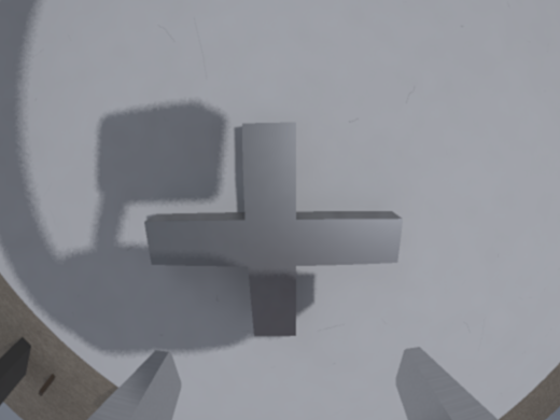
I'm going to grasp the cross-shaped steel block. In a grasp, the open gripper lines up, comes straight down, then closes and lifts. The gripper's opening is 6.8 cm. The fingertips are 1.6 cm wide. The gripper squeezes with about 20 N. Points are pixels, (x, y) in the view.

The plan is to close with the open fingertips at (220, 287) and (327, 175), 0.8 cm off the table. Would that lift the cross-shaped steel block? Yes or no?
Yes
